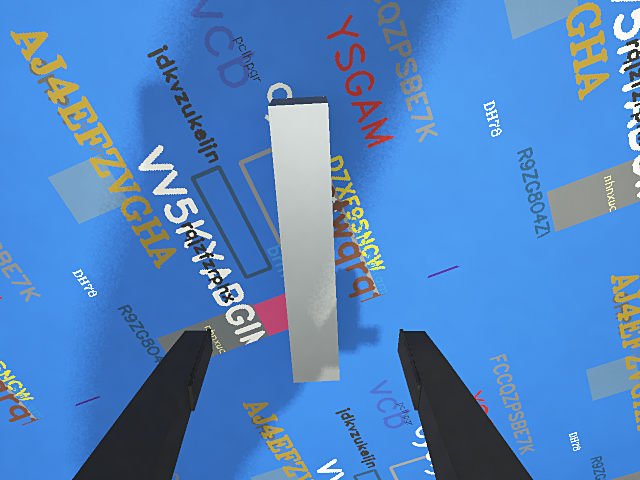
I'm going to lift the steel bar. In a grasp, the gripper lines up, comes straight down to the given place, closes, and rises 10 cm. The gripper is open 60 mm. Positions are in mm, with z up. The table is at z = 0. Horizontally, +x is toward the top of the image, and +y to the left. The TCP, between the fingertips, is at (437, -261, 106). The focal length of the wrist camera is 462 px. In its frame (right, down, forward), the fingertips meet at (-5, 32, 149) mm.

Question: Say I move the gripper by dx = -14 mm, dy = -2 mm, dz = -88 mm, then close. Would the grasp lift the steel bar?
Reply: Yes

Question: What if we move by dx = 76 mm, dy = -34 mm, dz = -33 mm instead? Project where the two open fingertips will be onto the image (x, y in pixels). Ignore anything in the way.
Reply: (315, 81) and (499, 85)

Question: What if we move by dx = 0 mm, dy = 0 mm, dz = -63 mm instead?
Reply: (238, 255) and (373, 256)

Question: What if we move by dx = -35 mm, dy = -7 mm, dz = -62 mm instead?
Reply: (259, 322) and (385, 322)

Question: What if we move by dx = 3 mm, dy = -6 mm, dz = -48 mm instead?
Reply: (248, 262) and (393, 263)
